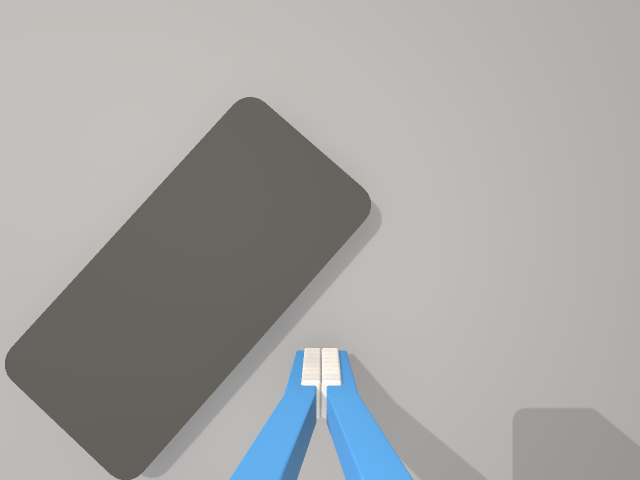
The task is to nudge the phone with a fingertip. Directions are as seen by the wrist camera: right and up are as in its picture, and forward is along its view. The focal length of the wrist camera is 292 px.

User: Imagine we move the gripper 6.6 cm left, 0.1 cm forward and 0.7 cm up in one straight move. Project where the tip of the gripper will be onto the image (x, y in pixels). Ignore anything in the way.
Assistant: (162, 345)

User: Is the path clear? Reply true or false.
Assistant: false
